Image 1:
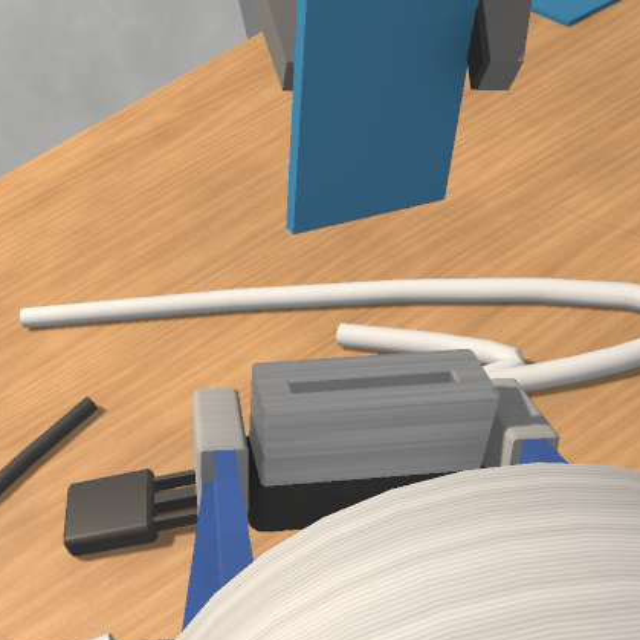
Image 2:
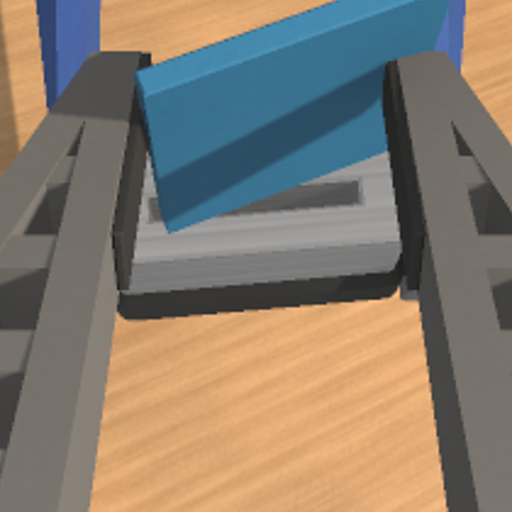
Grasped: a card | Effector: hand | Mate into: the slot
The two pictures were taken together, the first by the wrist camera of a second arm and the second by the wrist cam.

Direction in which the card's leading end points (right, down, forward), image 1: [0.02, 0.76, 0.65]
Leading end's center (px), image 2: (282, 180)
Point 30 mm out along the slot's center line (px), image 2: (252, 97)
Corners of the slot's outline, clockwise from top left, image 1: (289, 380), (450, 369), (456, 380), (293, 391)
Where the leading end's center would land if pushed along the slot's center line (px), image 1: (348, 357)
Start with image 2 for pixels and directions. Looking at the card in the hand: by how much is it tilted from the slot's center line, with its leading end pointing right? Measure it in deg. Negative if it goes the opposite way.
-1
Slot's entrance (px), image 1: (373, 380)
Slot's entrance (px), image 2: (253, 199)
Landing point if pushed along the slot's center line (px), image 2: (278, 249)
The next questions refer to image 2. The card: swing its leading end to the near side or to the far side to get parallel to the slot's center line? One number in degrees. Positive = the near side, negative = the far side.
-1
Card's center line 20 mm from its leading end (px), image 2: (290, 95)
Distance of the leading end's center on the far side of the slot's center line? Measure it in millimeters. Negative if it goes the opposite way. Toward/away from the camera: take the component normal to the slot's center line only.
-6.0
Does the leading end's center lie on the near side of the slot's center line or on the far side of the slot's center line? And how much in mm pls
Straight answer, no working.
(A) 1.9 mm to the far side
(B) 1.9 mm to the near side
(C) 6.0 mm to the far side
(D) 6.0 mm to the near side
D
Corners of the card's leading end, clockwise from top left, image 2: (160, 215), (391, 128), (399, 147), (168, 235)
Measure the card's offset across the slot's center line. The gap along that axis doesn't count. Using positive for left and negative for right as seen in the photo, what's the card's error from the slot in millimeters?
-2.9 mm
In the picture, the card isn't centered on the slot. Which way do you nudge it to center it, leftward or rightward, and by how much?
Leftward, 2.9 mm
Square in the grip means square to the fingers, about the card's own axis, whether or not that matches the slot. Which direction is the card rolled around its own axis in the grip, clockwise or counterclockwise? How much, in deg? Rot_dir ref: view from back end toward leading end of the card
Counterclockwise, 22°
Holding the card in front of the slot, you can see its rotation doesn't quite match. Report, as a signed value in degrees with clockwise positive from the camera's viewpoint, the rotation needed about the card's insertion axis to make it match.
+17 degrees
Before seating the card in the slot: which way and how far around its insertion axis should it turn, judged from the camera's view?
clockwise 17°
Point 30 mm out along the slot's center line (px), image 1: (402, 190)
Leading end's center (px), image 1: (366, 214)
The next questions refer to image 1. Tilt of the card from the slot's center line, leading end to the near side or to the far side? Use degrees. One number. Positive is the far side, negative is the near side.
+1
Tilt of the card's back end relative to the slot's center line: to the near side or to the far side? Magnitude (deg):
Near side, 1°
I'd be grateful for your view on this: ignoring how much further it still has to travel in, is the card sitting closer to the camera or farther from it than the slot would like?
farther
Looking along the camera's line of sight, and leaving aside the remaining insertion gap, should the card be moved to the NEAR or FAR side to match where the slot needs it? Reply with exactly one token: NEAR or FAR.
NEAR
